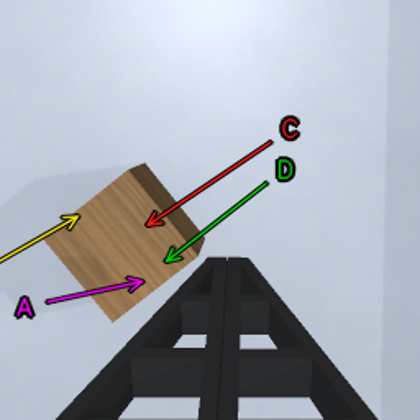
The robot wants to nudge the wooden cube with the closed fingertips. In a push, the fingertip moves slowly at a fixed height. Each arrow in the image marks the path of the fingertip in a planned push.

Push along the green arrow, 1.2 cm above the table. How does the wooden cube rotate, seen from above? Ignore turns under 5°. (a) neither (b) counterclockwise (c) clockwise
c
